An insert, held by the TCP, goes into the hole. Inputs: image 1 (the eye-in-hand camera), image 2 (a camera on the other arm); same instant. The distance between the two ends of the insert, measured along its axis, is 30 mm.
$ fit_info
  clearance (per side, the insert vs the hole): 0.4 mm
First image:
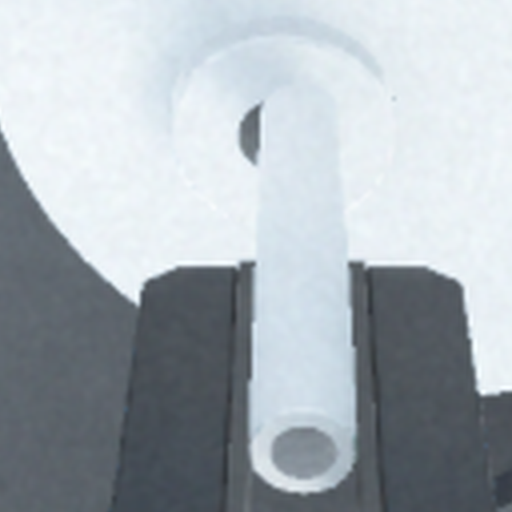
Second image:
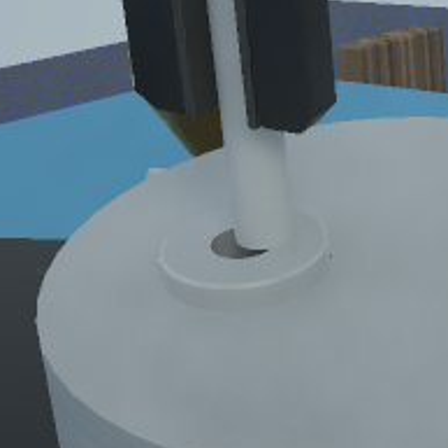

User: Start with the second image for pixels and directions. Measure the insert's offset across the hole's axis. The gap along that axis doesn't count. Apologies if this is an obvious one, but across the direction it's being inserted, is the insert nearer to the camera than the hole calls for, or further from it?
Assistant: further

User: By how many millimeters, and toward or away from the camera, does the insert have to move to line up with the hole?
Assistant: 0.6 mm toward the camera.

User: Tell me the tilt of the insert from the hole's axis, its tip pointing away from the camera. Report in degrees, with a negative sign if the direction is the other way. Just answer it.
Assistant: 0
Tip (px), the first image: (300, 117)
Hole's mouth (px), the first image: (282, 137)
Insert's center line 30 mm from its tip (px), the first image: (303, 450)
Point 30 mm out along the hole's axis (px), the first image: (278, 473)
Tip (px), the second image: (264, 235)
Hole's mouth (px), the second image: (243, 242)
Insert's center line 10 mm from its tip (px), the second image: (255, 147)
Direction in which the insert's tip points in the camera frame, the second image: [0.07, 0.92, 0.38]
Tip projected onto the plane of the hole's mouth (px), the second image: (265, 236)
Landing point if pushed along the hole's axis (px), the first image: (300, 116)

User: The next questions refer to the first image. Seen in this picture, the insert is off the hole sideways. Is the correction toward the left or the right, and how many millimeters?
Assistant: Toward the left, 1.4 mm
